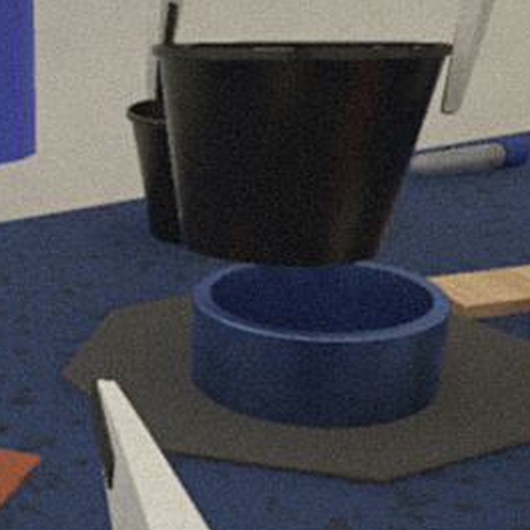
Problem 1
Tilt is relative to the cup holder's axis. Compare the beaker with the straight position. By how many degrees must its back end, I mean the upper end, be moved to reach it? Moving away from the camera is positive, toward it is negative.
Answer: -6°
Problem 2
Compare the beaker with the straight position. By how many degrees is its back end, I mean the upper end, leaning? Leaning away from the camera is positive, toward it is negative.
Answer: +6°
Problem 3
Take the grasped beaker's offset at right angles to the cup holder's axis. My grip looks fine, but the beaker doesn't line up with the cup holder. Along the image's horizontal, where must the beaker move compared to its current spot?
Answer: To the right of it.
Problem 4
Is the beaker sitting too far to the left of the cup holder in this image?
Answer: Yes
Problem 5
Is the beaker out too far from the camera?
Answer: No
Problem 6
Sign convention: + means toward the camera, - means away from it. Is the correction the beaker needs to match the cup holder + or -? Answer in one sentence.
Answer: The correction is -.
